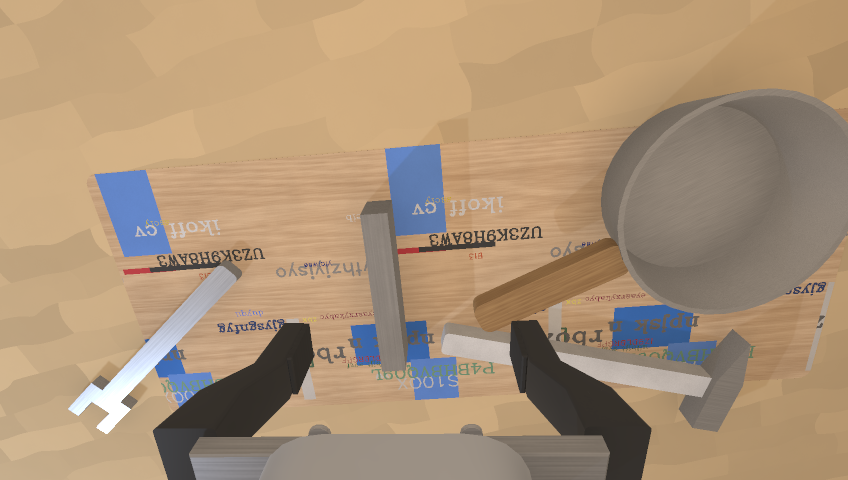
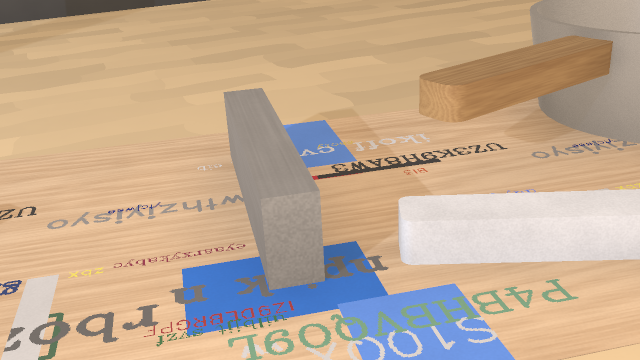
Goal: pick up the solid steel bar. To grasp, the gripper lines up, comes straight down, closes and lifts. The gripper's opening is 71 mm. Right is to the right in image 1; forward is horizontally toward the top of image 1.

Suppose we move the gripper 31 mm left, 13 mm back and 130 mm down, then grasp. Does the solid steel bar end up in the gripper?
No.

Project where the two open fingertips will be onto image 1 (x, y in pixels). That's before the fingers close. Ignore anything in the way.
[318, 242] and [427, 241]

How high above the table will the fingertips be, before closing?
37 mm
